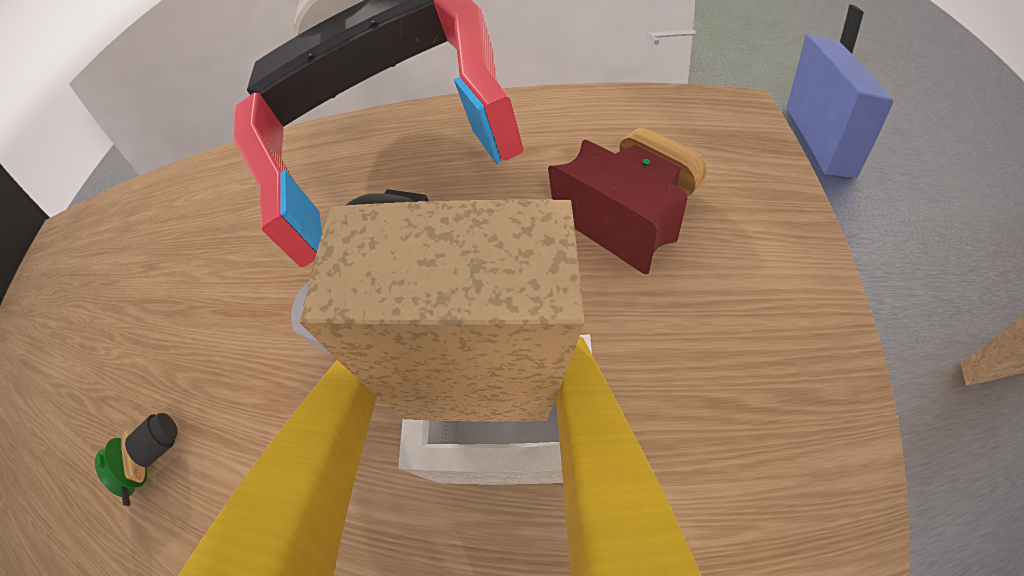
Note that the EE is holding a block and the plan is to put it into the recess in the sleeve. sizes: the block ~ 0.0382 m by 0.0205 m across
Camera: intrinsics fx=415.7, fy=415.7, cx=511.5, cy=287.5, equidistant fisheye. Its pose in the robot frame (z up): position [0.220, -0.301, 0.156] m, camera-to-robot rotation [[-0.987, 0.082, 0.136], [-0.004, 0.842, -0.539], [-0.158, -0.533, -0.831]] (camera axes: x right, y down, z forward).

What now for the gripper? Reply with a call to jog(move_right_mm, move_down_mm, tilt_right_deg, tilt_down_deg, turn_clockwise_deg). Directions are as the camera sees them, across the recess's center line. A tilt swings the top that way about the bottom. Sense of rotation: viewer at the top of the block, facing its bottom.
jog(3.2, 1.4, -9, -3, 0)

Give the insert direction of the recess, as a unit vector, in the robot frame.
[0.00, 0.00, -1.00]

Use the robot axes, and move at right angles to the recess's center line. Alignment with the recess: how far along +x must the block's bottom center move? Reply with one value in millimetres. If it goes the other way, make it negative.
-3.2

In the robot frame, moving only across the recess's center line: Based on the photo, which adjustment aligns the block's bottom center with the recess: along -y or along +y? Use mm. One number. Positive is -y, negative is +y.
-1.4

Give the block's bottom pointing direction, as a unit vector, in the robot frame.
[0.16, -0.05, -0.99]

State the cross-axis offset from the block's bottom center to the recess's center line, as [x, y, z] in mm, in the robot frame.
[-3.2, 1.4, 0.0]

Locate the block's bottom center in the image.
(475, 384)

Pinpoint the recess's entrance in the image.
(495, 403)

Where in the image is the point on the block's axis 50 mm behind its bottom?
(450, 298)

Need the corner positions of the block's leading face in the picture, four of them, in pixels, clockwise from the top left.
(409, 349), (543, 349), (546, 421), (404, 419)

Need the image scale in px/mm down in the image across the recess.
3.2

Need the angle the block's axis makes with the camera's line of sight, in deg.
17°

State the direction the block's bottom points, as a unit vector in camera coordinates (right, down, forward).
[0.00, 0.49, 0.87]

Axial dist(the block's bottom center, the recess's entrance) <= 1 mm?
no

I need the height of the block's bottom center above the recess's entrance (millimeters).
12.9 mm

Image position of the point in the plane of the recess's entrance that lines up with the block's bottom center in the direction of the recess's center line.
(485, 398)

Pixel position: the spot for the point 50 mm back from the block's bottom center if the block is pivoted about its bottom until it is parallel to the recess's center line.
(406, 286)
